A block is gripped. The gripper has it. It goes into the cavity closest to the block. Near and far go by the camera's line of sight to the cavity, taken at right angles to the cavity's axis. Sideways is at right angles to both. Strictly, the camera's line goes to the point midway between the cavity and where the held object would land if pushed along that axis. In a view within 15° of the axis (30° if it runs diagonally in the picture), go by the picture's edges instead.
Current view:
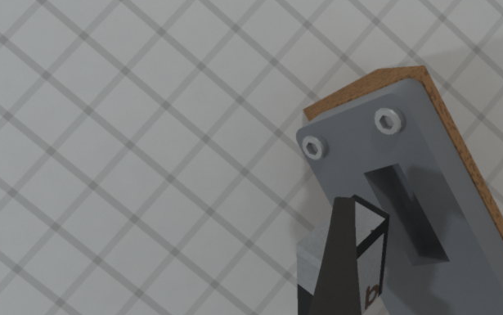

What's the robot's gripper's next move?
Swing the block's back end 5.9 degrees right and 7.8 degrees to the near side, pivoting on its leading end. Twist it 37.8 degrees counterclockwise, as seen from its back end. Move the block 2.6 mm right and 4.7 mm to the near side. Then push it straight in.

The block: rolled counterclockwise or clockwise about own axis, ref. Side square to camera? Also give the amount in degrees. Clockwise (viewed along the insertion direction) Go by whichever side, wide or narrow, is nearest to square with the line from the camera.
26.5 degrees counterclockwise

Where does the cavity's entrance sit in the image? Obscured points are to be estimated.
(405, 216)

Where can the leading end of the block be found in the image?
(371, 242)

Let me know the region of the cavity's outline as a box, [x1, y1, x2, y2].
[363, 163, 450, 266]

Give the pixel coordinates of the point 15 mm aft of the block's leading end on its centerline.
(328, 284)

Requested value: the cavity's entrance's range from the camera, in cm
12.6 cm

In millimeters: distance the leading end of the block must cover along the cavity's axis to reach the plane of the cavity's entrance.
9.0 mm

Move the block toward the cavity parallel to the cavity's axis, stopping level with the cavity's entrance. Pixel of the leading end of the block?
(388, 220)

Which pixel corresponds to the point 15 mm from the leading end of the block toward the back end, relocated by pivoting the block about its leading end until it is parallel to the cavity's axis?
(337, 285)
